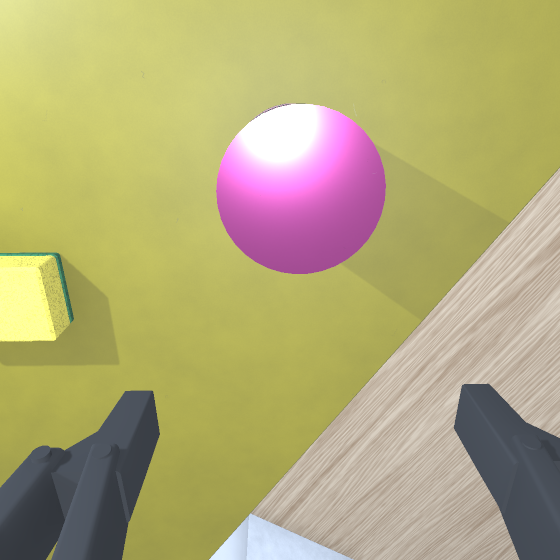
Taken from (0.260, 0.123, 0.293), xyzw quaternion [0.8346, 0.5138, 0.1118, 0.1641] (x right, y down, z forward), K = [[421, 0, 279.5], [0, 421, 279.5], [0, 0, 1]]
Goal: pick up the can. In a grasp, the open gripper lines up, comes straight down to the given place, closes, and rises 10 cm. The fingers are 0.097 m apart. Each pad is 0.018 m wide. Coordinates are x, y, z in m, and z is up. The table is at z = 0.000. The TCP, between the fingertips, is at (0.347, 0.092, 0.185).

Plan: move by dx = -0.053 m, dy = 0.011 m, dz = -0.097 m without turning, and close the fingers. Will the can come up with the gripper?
No.

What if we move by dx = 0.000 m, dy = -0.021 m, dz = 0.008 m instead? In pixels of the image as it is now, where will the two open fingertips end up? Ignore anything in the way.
(94, 455) and (404, 448)

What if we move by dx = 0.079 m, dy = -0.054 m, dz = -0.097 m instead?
(192, 429) and (348, 425)
